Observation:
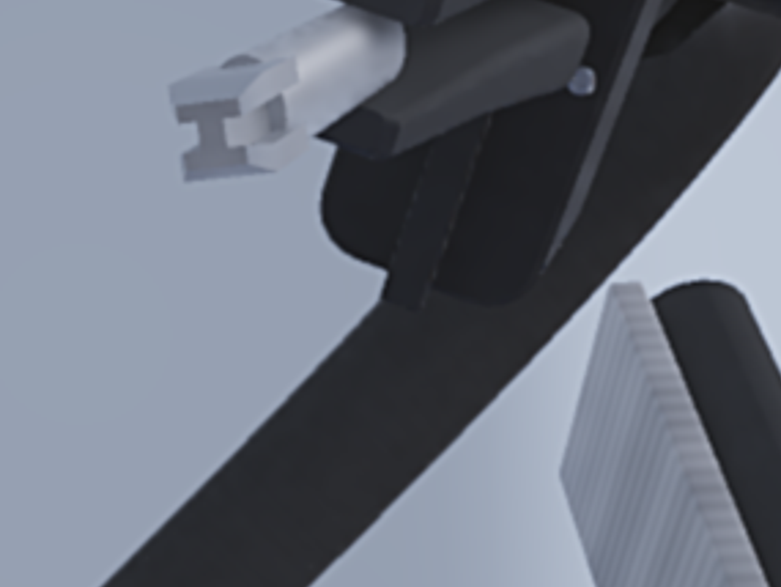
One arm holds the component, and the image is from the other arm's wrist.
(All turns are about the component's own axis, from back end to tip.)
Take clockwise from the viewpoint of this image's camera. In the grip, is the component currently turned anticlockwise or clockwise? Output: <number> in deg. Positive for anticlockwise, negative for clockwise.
26
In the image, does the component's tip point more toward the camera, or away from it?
toward
